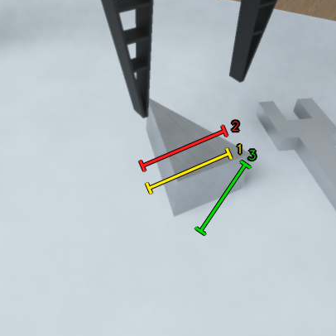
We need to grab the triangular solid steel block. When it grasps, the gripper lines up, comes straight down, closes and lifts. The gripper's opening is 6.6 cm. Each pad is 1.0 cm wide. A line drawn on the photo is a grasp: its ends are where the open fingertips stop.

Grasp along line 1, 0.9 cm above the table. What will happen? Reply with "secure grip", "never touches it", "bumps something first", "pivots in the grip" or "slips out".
secure grip
